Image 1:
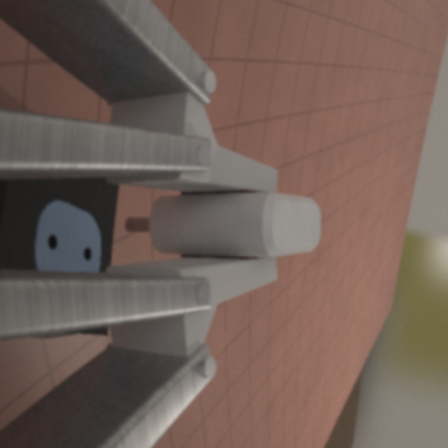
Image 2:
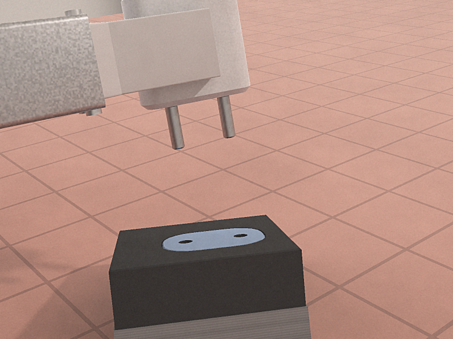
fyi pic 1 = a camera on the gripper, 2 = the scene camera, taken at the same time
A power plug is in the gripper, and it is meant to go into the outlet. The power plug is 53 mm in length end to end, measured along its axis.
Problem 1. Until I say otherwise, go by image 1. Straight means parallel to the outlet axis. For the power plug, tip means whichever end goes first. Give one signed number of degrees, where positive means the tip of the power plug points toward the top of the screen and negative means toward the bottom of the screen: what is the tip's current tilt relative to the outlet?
2
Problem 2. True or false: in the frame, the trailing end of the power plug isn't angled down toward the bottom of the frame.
False
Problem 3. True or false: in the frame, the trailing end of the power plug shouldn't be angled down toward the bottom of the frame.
True
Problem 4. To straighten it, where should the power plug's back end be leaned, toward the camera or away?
It should be leaned away from the camera.
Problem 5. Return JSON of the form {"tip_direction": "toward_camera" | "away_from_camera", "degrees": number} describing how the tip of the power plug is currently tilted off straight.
{"tip_direction": "away_from_camera", "degrees": 6}
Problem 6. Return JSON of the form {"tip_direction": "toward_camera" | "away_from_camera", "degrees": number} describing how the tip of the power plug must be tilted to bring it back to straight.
{"tip_direction": "toward_camera", "degrees": 6}
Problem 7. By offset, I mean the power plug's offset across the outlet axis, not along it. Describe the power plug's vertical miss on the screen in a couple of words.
Too far up
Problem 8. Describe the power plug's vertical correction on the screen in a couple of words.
Move it down
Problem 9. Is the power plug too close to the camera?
No.
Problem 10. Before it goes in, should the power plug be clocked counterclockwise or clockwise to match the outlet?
clockwise
